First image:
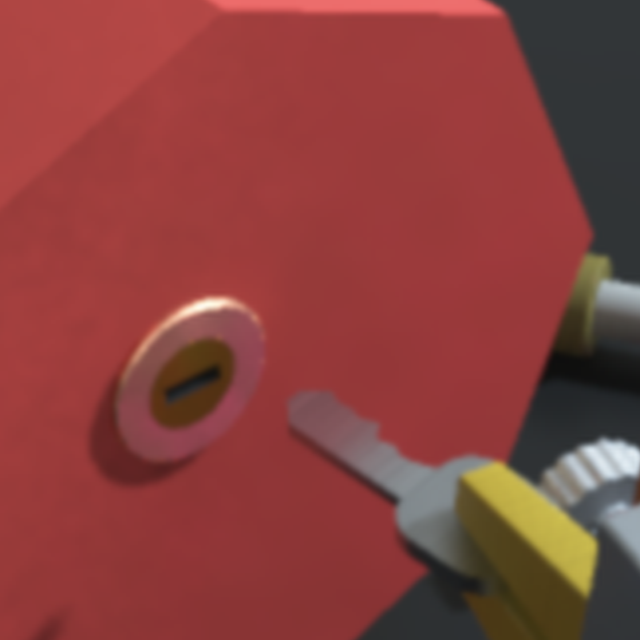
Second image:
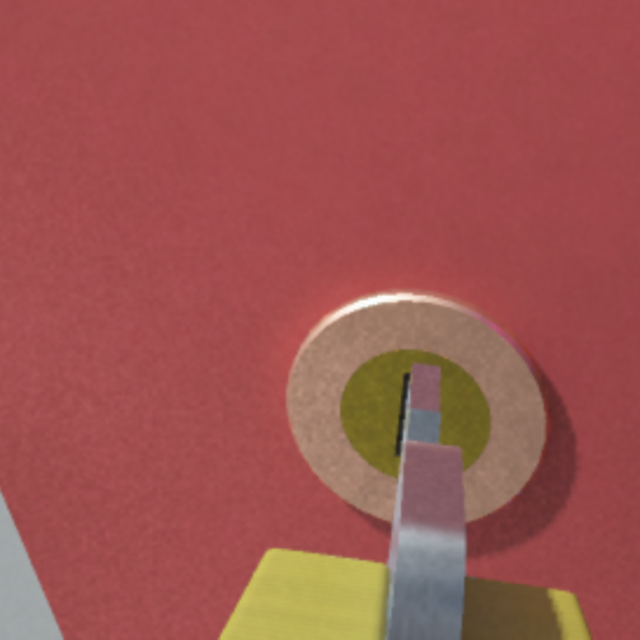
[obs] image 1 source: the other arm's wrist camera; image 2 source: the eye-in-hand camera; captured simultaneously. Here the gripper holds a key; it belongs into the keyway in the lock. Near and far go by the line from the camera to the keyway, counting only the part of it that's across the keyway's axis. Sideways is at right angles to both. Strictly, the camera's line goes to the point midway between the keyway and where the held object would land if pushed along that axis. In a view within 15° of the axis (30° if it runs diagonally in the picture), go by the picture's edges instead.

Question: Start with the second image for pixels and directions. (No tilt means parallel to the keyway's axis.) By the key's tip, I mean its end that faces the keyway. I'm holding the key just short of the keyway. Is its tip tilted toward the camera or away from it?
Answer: Away from the camera.
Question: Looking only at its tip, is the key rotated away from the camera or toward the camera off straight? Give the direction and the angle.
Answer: Away from the camera, 10°
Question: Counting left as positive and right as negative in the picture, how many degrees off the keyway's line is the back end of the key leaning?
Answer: -4°
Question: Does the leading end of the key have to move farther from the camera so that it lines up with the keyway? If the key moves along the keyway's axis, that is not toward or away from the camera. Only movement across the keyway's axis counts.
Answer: yes
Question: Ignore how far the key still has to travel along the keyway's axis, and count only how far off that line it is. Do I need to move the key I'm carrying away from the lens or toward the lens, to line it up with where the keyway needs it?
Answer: I need to move it away from the lens.
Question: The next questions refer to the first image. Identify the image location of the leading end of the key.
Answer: (293, 402)
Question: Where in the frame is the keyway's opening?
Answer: (192, 383)
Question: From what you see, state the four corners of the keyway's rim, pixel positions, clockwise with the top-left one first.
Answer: (164, 389), (219, 361), (220, 378), (165, 406)
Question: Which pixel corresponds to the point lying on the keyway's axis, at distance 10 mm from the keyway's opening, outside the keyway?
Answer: (235, 421)
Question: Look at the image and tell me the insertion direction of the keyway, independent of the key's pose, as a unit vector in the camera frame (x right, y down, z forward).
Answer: [-0.57, -0.50, 0.65]
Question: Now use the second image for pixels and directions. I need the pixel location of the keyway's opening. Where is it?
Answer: (414, 417)
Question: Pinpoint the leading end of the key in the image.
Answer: (421, 400)
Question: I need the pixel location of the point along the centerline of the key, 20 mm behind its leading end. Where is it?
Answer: (416, 523)
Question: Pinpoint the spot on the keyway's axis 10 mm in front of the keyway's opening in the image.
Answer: (400, 482)
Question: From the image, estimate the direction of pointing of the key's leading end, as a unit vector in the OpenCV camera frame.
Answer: [0.08, -0.12, 0.99]
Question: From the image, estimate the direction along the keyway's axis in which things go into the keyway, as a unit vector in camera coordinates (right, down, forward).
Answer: [0.18, -0.28, 0.94]
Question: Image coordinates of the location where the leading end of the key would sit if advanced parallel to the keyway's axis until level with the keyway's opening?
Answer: (435, 335)
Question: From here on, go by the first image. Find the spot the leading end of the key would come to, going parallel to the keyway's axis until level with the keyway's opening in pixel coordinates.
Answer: (245, 362)
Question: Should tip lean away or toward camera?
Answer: away
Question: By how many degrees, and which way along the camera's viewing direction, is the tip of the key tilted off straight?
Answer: 10° toward the camera
